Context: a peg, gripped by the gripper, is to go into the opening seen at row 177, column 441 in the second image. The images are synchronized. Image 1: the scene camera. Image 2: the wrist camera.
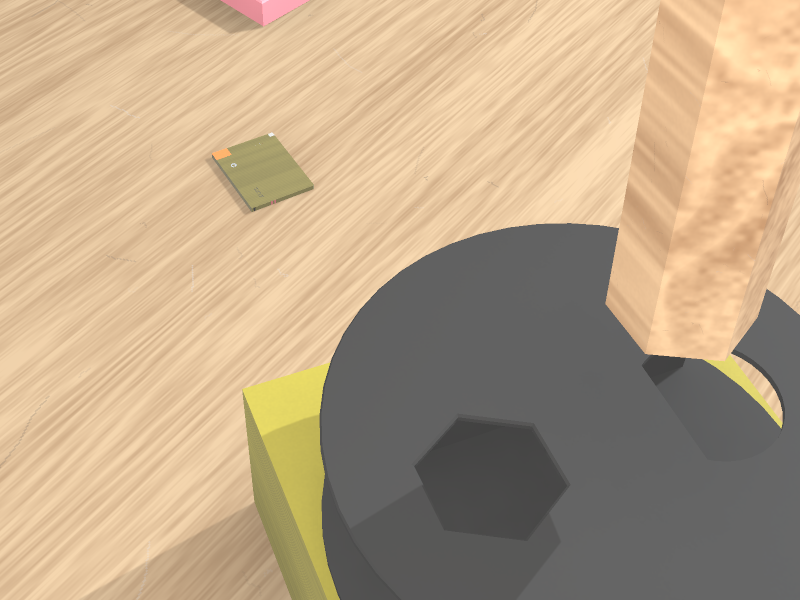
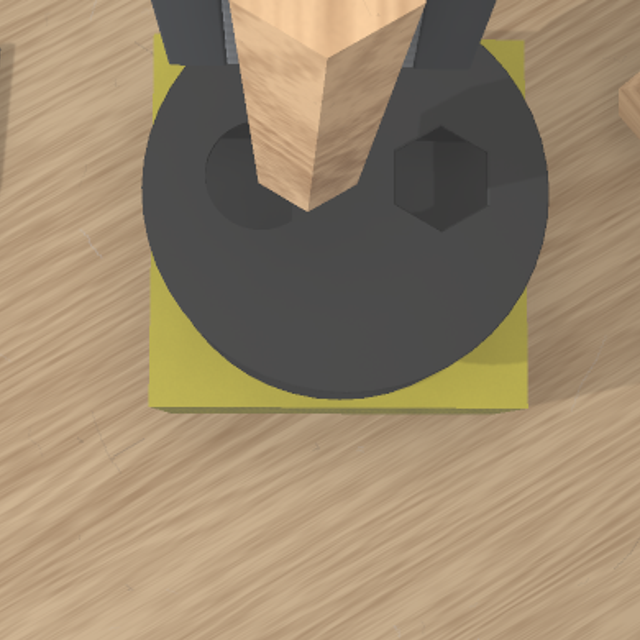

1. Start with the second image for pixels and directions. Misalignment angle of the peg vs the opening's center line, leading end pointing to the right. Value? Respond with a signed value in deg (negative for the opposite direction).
-2
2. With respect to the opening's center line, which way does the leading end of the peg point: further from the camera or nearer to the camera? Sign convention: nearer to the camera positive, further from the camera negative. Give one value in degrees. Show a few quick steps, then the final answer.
Leading end at (308, 154)
50 mm back along its center line: (313, 94)
If it were straight, that would be at (313, 71)
The difference has a component of 22.0 px nearer to the camera
At about 5.16 px/mm, that's 22.0 / 5.16 = 4.3 mm
Its upper end leans asin(4.3 / 50) = 5° that way, so its leading end points further from the camera
So: -5
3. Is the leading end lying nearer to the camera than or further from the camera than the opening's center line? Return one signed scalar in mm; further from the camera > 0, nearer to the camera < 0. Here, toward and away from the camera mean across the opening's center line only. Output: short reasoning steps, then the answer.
The second image: leading end at (308, 154), opening at (441, 177)
The first image: leading end at (681, 310), opening at (490, 474)
Let g be the gap along the axis, d the offset away from the second image's camera, and s the offset to the right in the second image
s ≈ -34.7 mm
In the second image it looks -10.9 mm out along the axis: 0.32 g + 0.93 d + 0.19 s = -10.9
In the first image it looks 36.1 mm out along the axis: 0.55 g - 0.8 d - 0.25 s = 36.1
Solving: g = 28.7 mm, d = -14.5 mm
So: -14.5
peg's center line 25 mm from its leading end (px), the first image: (707, 204)
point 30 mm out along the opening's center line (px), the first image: (508, 379)
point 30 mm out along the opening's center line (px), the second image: (462, 141)
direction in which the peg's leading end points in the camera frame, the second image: [-0.03, -0.03, 1.00]
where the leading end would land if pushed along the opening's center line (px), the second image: (305, 188)
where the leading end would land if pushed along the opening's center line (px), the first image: (648, 403)
